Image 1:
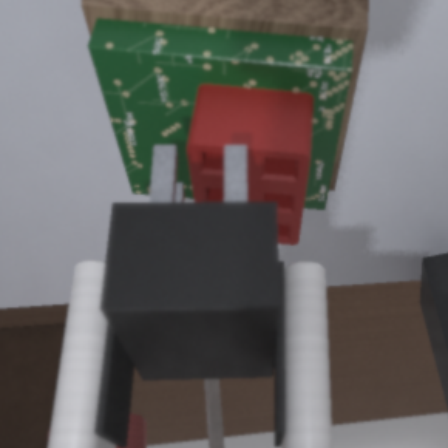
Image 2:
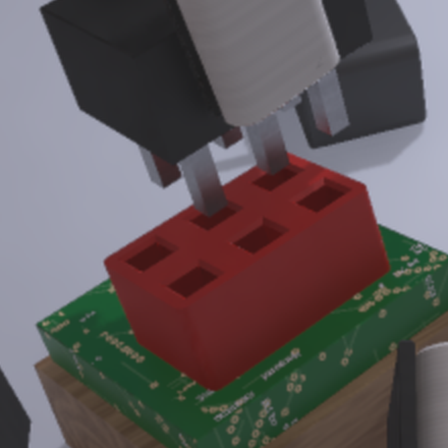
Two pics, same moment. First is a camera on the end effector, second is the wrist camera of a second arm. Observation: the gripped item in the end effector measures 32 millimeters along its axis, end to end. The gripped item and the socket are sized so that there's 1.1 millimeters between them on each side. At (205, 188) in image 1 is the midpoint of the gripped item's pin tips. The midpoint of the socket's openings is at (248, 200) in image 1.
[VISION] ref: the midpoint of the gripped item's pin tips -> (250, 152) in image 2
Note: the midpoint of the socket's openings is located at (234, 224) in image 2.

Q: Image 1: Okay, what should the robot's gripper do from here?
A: Tilt the gripped item's back end 6 degrees left, pivoting on its leading end. Shift the gripped item 8.8 mm right and 9.3 mm farther from the camera. Then slide it straight in.

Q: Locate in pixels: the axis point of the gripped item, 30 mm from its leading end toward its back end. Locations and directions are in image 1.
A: (201, 340)

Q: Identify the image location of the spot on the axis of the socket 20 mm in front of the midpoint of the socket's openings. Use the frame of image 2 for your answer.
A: (192, 107)

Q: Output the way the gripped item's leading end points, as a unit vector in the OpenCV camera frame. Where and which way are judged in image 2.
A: [0.19, 0.75, 0.63]

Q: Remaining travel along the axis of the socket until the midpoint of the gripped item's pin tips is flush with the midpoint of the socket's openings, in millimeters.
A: 4.6 mm

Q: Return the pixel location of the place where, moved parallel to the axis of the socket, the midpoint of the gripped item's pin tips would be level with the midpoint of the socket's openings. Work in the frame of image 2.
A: (259, 177)

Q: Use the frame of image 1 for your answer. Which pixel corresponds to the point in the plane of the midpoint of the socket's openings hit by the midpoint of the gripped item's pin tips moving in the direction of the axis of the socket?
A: (209, 168)

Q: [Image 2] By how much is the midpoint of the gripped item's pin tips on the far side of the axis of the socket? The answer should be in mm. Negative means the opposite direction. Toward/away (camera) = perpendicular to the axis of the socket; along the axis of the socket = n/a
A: 11.4

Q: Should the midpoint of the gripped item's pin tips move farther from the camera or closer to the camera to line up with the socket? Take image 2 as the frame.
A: closer

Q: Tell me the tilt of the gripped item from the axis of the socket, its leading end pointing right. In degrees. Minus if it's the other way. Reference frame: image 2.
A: -1

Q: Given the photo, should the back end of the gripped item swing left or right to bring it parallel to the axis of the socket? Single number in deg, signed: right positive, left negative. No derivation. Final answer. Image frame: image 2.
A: -1
